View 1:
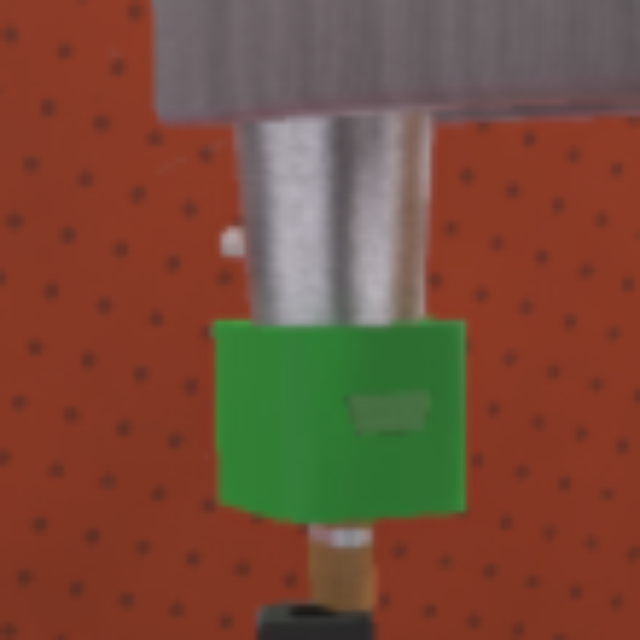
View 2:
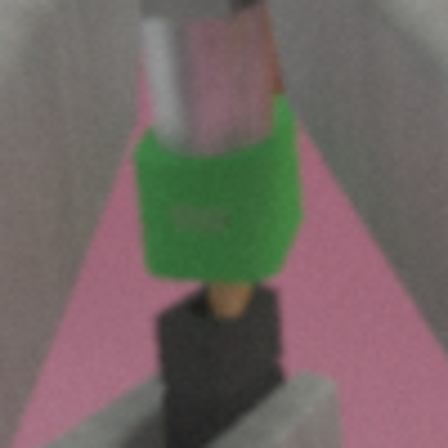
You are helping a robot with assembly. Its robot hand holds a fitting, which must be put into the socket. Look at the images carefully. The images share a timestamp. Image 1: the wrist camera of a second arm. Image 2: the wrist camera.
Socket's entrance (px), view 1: [314, 610]
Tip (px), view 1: [342, 604]
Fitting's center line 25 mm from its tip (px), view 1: [332, 141]
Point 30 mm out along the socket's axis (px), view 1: [288, 58]
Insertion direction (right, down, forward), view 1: [0.05, 1.00, 0.08]
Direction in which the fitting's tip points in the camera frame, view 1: [0.02, 0.99, 0.13]
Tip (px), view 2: [231, 301]
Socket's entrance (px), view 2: [216, 300]
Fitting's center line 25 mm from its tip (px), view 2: [203, 12]
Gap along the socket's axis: 0.3 mm
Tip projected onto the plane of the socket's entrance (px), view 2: [232, 304]
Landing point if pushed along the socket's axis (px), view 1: [342, 609]
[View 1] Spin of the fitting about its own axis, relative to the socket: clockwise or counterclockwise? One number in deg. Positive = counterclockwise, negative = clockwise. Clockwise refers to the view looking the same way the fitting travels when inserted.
+22.9
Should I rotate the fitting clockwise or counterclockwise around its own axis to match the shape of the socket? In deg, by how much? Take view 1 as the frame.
Clockwise, 22.9°
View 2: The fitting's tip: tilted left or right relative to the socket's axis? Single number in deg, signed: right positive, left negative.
+0.7
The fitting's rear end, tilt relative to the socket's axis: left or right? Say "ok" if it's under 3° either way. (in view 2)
ok
